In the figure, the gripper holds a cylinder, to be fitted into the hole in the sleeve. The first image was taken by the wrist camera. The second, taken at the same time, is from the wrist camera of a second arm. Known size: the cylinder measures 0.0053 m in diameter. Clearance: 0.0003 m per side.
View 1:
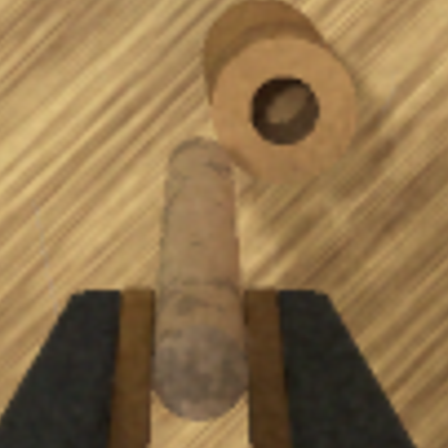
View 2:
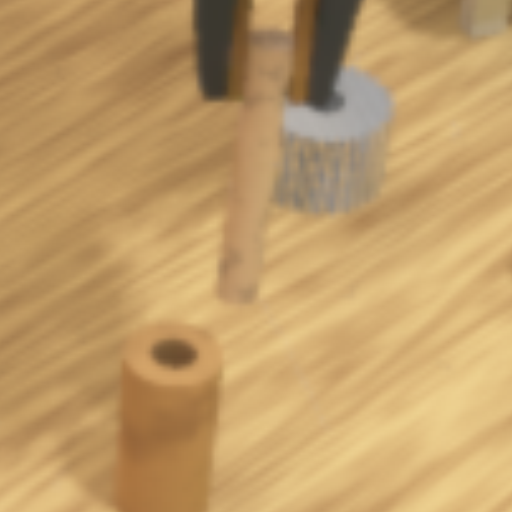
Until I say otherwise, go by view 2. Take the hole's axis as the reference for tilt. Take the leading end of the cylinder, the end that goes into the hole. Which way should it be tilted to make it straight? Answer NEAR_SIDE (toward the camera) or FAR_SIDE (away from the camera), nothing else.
FAR_SIDE
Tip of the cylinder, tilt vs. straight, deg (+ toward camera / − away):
3°
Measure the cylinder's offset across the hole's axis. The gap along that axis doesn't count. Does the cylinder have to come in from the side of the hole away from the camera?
Yes
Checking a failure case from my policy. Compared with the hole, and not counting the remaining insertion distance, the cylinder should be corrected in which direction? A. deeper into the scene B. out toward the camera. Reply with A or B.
B
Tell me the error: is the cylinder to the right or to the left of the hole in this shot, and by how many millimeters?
To the right, 7 millimeters
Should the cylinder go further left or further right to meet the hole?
left
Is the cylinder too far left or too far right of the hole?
right
